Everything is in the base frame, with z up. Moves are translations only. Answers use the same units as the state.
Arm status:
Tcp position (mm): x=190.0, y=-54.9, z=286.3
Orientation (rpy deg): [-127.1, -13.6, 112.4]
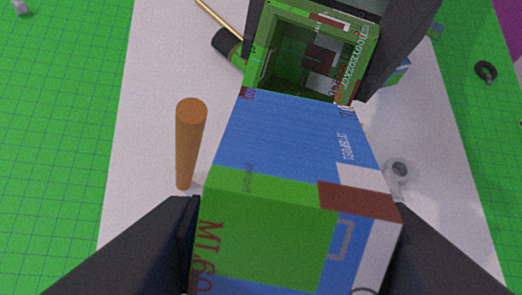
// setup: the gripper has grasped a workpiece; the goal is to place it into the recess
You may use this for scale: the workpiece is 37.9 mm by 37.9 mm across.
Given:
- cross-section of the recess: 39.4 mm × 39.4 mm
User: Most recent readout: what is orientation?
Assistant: [-127.1, -13.6, 112.4]
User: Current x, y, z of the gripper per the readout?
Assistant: x=190.0, y=-54.9, z=286.3
